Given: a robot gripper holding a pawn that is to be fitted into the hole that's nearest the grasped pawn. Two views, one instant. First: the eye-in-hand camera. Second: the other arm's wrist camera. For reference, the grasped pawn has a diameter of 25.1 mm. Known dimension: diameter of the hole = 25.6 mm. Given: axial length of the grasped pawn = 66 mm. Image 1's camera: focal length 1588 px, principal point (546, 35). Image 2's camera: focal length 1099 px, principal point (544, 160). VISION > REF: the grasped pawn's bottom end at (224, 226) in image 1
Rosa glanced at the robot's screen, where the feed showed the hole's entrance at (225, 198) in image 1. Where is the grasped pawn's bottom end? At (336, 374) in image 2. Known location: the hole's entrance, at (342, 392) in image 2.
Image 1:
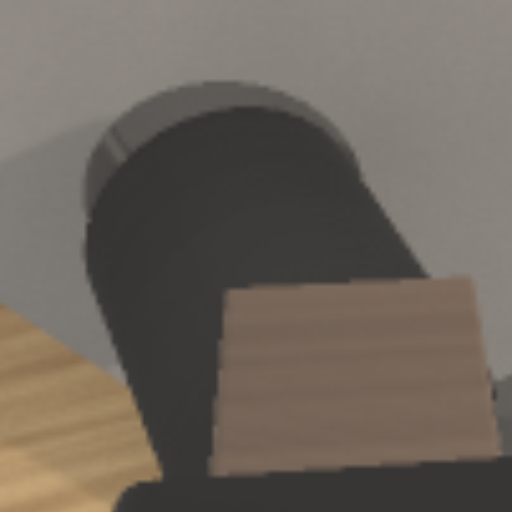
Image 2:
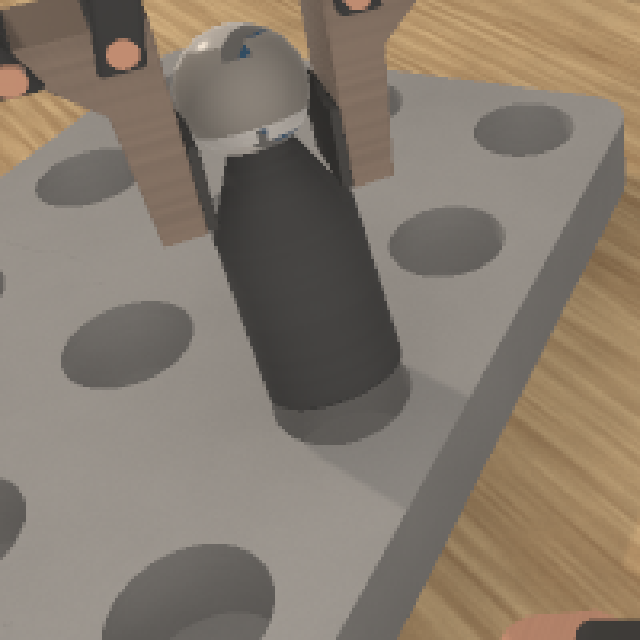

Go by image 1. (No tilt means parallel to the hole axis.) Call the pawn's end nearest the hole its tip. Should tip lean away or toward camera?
toward
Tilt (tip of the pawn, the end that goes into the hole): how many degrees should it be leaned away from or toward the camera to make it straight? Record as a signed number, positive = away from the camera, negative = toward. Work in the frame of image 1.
-4.9°
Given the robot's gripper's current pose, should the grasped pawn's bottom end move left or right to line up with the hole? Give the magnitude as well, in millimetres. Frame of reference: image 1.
Left, 0.1 mm
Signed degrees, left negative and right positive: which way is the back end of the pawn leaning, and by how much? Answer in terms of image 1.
+18.1°
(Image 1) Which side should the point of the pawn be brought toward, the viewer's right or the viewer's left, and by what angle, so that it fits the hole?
The viewer's right, 18.1°
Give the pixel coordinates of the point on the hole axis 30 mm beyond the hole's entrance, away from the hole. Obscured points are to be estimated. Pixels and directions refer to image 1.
(207, 429)
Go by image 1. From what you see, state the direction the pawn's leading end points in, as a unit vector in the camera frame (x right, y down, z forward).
[-0.44, -0.43, 0.79]
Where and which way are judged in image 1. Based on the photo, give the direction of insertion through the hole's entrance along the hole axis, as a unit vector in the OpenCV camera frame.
[-0.13, -0.50, 0.85]
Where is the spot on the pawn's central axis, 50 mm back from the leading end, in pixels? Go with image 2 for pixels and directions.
(251, 117)
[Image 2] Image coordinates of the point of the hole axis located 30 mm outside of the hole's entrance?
(314, 266)
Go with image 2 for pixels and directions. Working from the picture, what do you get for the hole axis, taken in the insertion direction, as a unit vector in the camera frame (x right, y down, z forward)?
[0.05, 0.84, 0.55]
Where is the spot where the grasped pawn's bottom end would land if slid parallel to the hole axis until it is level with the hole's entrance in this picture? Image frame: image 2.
(340, 392)
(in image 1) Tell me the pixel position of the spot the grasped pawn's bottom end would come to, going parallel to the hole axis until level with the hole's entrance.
(227, 195)
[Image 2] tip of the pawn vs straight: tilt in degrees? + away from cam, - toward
-17.9°
